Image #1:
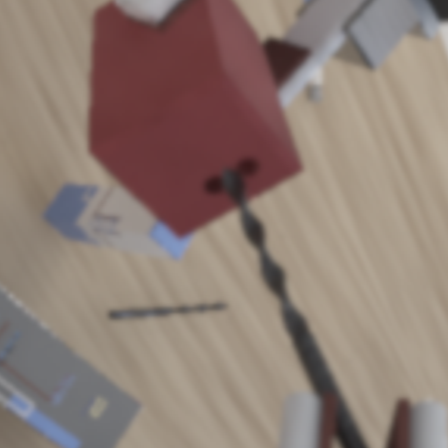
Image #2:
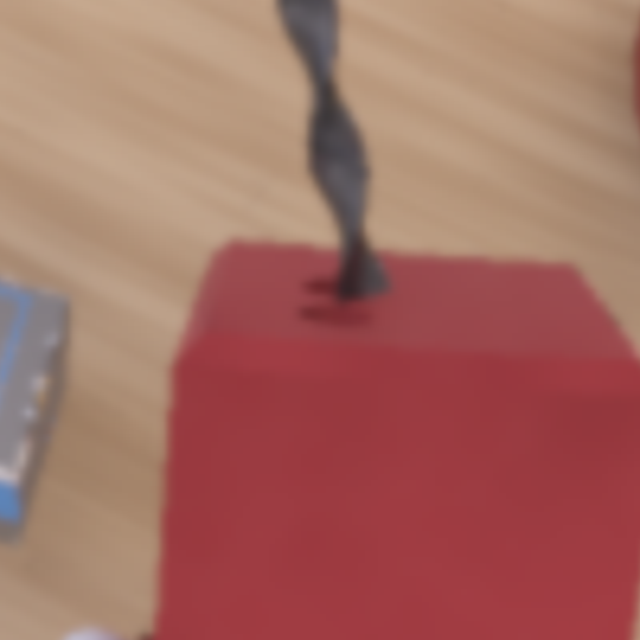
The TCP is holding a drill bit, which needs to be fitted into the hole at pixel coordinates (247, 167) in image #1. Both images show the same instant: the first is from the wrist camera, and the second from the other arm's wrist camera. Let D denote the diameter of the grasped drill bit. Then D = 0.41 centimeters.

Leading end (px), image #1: (229, 172)
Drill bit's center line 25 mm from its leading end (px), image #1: (276, 280)
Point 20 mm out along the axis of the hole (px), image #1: (266, 241)
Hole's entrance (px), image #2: (336, 315)
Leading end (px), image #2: (364, 295)
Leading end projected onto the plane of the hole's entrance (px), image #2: (363, 305)
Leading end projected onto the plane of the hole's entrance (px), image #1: (228, 169)
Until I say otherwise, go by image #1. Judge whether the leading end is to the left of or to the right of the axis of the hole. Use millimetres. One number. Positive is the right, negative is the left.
-3.5
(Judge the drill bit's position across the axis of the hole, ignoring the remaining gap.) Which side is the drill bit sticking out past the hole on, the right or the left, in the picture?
left
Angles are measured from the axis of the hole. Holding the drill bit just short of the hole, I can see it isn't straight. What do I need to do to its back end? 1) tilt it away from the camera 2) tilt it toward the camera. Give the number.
2
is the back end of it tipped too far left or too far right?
right
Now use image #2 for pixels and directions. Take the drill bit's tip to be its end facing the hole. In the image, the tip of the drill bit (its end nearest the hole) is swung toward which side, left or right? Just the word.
right
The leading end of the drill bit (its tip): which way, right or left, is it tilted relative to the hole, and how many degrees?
Right, 15°
